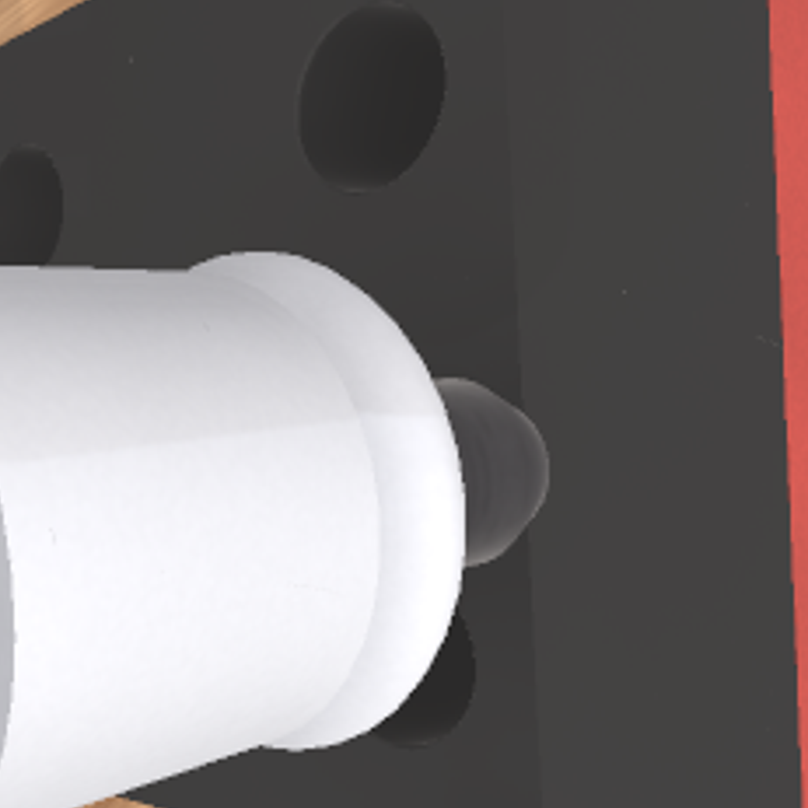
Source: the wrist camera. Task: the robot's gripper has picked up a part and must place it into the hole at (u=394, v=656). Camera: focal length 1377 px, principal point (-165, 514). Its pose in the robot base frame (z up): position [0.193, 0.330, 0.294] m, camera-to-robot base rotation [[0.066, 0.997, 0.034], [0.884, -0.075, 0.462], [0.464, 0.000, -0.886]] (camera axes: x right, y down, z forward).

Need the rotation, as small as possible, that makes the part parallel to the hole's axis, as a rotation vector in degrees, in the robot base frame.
[-3, 0, -3]
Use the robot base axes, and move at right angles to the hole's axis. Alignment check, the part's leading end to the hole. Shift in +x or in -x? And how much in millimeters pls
18.6 mm +x
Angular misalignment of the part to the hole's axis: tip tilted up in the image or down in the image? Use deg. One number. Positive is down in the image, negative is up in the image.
-2
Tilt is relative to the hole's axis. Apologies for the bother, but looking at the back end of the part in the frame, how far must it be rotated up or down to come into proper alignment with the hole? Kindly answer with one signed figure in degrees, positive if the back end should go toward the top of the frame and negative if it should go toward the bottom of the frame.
+2°
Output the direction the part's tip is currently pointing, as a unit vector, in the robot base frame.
[-0.04, 1.00, 0.05]
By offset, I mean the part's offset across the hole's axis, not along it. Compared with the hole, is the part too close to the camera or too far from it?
Too close
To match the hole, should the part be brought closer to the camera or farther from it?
Farther
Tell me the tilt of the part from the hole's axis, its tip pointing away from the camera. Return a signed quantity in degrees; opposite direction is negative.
-3
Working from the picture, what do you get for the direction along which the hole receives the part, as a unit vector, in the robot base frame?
[0.00, 1.00, 0.00]
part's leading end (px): (490, 467)
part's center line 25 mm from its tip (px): (278, 498)
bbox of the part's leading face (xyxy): [436, 401, 549, 532]
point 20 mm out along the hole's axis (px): (245, 682)
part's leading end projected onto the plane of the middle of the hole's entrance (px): (499, 466)
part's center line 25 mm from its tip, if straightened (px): (289, 484)
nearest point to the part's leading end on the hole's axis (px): (385, 657)
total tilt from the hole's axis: 4°
